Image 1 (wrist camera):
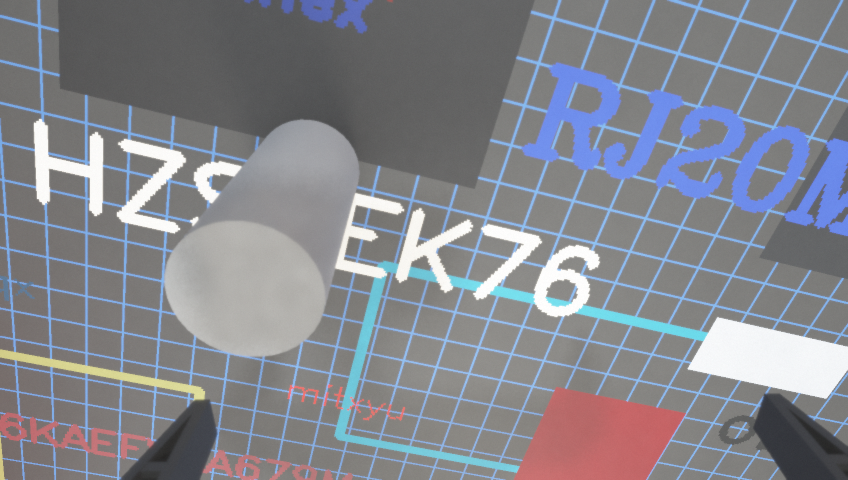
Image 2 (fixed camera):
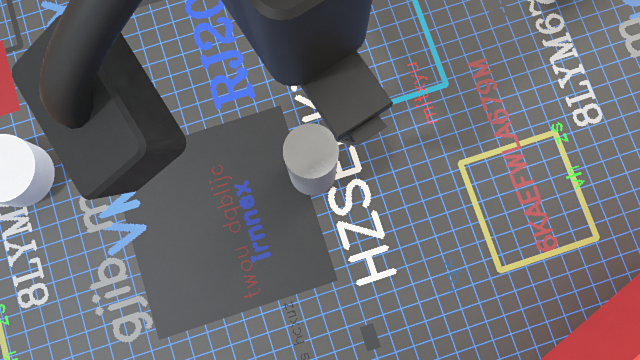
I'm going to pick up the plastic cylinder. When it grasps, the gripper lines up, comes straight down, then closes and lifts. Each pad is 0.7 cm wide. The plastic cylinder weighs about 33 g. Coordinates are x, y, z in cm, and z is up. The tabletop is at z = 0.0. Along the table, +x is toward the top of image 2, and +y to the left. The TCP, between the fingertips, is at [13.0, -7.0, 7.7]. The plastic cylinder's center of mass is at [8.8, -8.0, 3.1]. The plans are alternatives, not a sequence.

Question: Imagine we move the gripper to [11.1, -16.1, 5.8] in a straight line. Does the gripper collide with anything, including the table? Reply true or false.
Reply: false

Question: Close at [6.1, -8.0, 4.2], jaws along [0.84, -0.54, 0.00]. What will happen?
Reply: A finger catches its edge, and pushes it aside.

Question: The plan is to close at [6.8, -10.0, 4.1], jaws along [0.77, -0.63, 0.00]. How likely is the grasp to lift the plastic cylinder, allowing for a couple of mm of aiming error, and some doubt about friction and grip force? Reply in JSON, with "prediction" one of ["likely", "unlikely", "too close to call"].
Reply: {"prediction": "unlikely"}
